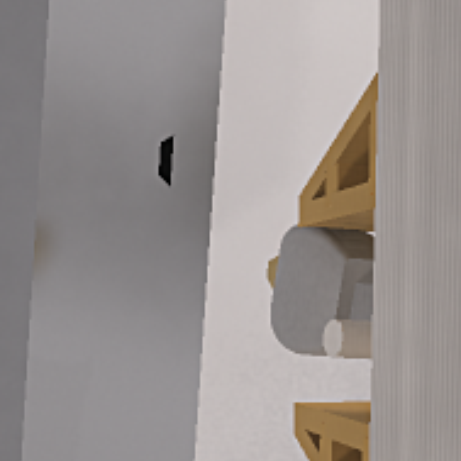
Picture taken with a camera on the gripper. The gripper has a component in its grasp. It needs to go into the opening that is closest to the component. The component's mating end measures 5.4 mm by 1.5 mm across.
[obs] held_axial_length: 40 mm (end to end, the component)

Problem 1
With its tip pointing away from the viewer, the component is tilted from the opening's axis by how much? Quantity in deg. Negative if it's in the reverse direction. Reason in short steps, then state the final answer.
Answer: Tip at [270, 268]
10 mm back along its center line: [320, 287]
If it were straight, that would be at [339, 275]
The difference has a component of 16.4 px toward the viewer
At about 7.24 px/mm, that's 16.4 / 7.24 = 2.3 mm
Its back end leans asin(2.3 / 10) = 13° that way, so its tip points away from the viewer
Final answer: 13
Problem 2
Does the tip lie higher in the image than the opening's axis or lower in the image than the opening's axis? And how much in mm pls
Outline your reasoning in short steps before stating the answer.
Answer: Tip at [270, 268], opening at [165, 159]
Gap along the axis ≈ 21.2 mm
Pushed straight in, it lands at [146, 256]
Its miss has a component of 97.3 px toward the bottom of the picture
Scale that way ≈ 8.7 px/mm
Offset = 97.3 / 8.7 = 11.2 mm
Final answer: Lower, 11.2 mm
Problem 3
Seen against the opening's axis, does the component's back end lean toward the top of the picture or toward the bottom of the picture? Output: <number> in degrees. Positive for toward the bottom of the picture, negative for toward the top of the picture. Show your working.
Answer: Tip at [270, 268]
10 mm back along its center line: [320, 287]
If it were straight, that would be at [339, 275]
The difference has a component of 12.4 px toward the bottom of the picture
At about 10.28 px/mm, that's 12.4 / 10.28 = 1.2 mm
Its back end leans asin(1.2 / 10) = 7° that way, so its tip points toward the top of the picture
Final answer: 7
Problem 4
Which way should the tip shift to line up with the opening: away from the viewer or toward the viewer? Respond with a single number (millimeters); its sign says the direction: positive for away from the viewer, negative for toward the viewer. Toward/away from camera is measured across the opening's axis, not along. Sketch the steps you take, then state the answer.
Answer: Tip at [270, 268], opening at [165, 159]
Gap along the axis ≈ 21.2 mm
Pushed straight in, it lands at [146, 256]
Its miss has a component of 14.8 px toward the viewer
Scale that way ≈ 6.93 px/mm
Offset = 14.8 / 6.93 = 2.1 mm
Final answer: 2.1
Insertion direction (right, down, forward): [-0.69, -0.09, 0.72]
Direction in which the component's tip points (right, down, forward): [-0.50, -0.21, 0.84]
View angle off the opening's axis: 38°
